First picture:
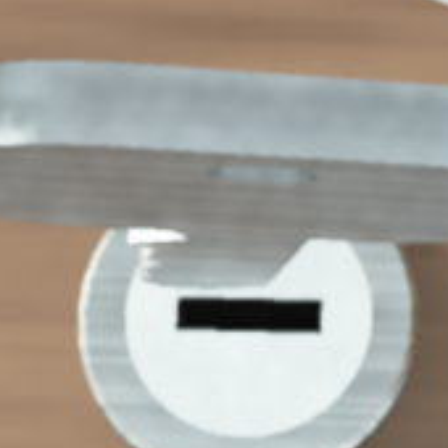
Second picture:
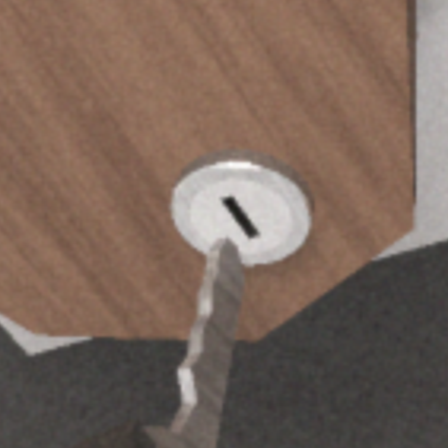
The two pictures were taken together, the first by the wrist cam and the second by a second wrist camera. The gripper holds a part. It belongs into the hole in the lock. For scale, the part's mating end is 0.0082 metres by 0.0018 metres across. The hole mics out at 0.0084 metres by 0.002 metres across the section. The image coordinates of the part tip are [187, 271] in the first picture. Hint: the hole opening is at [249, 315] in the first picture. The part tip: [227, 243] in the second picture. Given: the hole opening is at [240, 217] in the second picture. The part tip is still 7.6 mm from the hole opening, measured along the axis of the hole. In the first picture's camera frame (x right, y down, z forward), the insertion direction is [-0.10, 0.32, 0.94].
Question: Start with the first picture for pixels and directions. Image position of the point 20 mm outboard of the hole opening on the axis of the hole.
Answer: [231, 230]
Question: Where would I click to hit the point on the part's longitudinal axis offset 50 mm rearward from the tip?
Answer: [274, 117]
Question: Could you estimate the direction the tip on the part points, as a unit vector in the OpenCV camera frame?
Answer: [-0.23, 0.19, 0.95]
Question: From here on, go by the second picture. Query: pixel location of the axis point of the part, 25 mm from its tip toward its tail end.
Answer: [192, 425]
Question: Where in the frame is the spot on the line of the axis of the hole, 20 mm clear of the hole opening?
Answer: [221, 335]
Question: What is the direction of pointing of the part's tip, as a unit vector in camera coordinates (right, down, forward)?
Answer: [0.15, -0.70, 0.70]
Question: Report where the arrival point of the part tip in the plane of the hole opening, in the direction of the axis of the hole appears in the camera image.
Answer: [234, 201]
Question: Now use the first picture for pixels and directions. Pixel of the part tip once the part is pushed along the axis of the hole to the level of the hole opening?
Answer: [196, 301]
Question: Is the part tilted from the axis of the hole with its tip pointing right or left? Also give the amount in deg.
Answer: left, 8 deg
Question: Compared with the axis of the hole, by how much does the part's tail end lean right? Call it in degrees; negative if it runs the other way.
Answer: 8
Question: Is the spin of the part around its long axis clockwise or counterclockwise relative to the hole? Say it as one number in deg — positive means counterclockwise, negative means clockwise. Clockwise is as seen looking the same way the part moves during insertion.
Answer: 0
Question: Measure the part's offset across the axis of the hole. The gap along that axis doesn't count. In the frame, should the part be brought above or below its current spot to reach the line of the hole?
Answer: Below
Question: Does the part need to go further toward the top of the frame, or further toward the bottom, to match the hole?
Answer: Further toward the bottom
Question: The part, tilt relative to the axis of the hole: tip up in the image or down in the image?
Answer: up
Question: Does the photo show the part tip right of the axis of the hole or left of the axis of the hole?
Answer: left
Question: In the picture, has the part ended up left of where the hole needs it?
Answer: Yes
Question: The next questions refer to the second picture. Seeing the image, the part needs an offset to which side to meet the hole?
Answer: The right
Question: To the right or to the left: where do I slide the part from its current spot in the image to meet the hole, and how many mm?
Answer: To the right, 1.2 mm
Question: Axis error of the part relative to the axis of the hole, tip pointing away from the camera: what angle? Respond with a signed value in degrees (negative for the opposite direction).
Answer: -10
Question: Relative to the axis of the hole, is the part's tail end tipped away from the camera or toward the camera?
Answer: away
